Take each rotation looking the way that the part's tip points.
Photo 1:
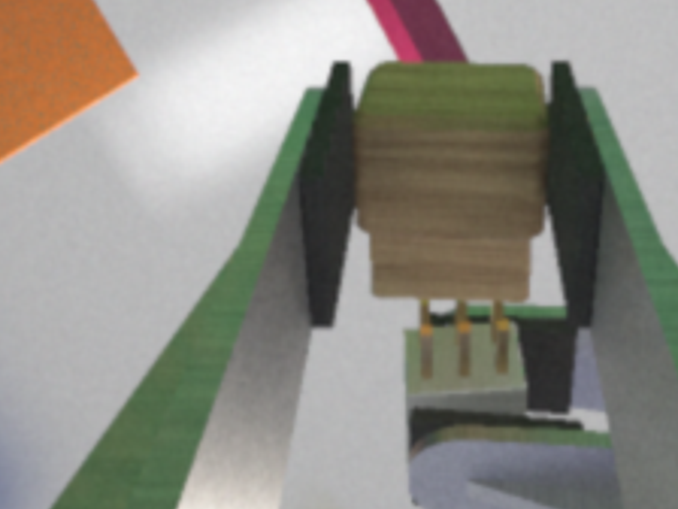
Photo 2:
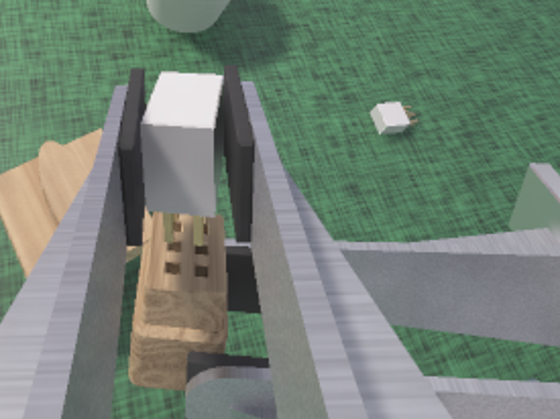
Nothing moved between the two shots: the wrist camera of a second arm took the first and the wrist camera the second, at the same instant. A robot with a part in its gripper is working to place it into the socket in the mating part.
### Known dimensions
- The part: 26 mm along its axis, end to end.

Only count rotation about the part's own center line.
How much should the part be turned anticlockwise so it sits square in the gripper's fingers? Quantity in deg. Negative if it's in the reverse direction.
10
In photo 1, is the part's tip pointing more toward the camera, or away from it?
Toward
